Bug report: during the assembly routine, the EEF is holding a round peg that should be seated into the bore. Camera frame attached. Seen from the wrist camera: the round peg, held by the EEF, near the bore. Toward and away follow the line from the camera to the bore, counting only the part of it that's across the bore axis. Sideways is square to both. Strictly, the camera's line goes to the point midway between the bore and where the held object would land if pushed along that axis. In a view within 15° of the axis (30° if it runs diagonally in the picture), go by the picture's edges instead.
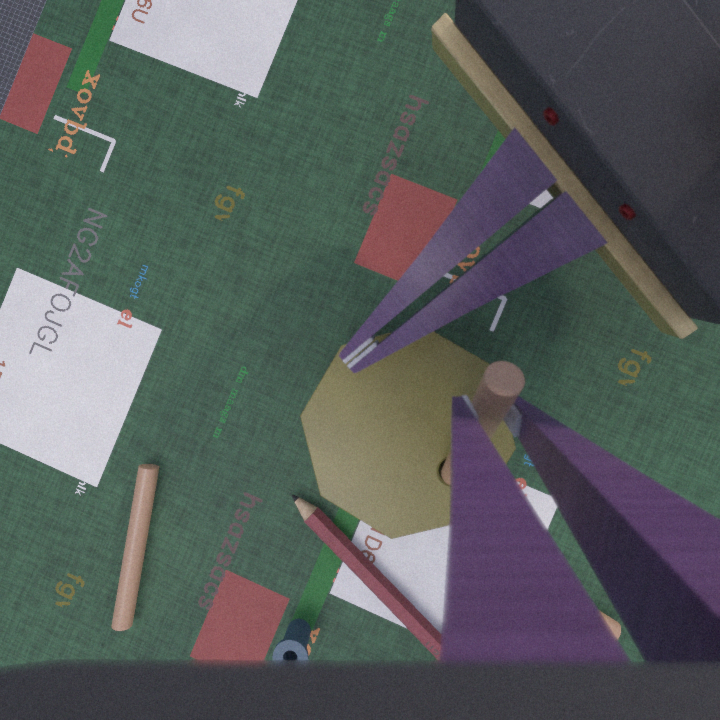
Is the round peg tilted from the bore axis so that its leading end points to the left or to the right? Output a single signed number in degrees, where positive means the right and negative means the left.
-16

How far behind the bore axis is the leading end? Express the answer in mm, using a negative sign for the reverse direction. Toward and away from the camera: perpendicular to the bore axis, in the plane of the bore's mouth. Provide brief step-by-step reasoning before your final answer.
Leading end at (453, 473), bore at (451, 471)
Gap along the axis ≈ 3.9 mm
Pushed straight in, it lands at (451, 471)
Its miss has a component of 0.3 px away from the viewer
Scale that way ≈ 2.49 px/mm
Offset = 0.3 / 2.49 = 0.1 mm
So: 0.1

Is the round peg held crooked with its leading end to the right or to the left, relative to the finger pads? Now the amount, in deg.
0°

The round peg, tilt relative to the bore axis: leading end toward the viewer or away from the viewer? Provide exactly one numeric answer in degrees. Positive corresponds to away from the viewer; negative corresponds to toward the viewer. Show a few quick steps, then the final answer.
Leading end at (453, 473)
50 mm back along its center line: (478, 426)
If it were straight, that would be at (480, 517)
The difference has a component of 72.0 px toward the viewer
At about 3.47 px/mm, that's 72.0 / 3.47 = 20.7 mm
Its back end leans asin(20.7 / 50) = 24° that way, so its leading end points away from the viewer
So: 24
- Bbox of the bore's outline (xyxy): [438, 458, 464, 484]
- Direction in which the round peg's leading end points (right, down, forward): [0.03, 0.51, 0.86]
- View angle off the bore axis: 16°
